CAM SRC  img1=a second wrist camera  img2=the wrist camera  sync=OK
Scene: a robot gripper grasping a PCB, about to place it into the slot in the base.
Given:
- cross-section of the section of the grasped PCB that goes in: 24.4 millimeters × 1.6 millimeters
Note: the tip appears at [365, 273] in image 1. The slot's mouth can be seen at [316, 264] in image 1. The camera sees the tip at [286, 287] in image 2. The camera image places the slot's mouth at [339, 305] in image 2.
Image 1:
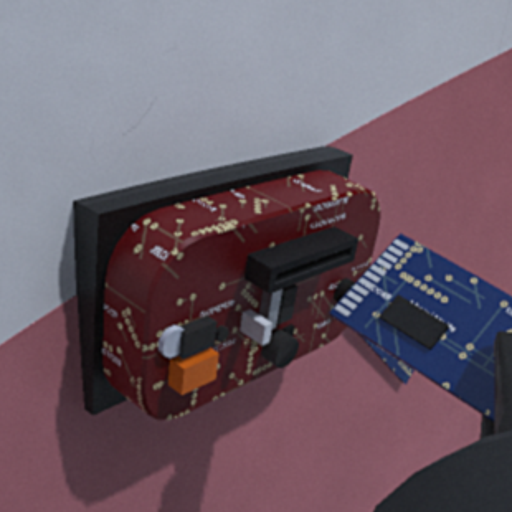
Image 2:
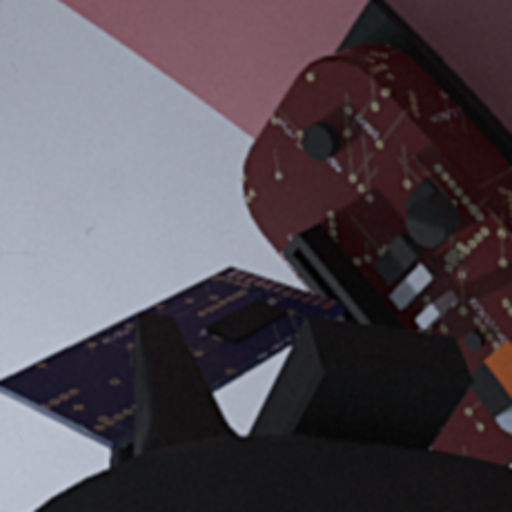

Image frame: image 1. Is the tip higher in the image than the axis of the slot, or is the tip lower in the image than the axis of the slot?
higher
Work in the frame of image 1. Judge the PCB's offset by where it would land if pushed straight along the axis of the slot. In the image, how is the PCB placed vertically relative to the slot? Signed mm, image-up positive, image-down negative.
+3.3 mm
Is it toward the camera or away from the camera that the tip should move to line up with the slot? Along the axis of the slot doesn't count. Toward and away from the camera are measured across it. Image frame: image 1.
toward
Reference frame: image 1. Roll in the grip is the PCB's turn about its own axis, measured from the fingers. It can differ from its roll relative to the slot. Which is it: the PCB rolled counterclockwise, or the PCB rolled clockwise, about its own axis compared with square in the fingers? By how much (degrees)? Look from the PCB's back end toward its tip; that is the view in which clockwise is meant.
counterclockwise, 23 deg
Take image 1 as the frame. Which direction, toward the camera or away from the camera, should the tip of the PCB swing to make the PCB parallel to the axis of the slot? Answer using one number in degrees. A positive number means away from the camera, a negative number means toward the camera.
0
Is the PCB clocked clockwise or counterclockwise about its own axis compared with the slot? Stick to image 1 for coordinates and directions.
counterclockwise
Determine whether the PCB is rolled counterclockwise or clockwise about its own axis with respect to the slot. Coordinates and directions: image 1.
counterclockwise
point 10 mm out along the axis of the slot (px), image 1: [352, 283]
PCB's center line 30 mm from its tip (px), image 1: [480, 342]
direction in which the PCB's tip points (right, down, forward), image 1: [-0.74, -0.51, 0.43]
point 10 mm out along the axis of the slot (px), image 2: [305, 325]
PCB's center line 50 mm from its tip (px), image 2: [77, 401]
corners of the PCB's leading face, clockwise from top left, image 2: [231, 265], [346, 303], [345, 312], [231, 273]
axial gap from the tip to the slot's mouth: 8.2 mm
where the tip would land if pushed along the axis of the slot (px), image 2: [314, 272]
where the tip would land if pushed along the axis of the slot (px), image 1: [336, 257]
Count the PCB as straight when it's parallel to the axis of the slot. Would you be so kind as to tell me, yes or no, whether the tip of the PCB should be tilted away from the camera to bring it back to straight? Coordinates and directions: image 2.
No
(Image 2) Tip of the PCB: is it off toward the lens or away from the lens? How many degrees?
Away from the lens, 2°
